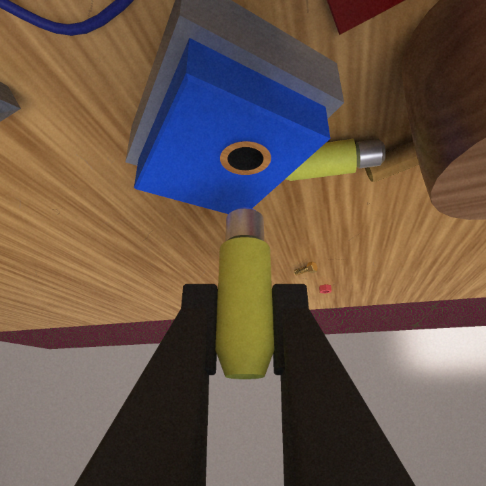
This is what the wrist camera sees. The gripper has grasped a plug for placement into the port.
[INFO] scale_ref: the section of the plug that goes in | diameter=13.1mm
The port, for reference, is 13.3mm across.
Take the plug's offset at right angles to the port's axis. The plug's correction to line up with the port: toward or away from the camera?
Toward
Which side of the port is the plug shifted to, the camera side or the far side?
The far side, 4 mm.
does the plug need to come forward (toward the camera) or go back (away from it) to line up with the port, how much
forward, 4 mm
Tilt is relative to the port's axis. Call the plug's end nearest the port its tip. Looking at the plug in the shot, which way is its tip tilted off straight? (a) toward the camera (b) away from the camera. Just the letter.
b
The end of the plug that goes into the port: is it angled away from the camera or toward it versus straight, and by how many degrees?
Away from the camera, 4°
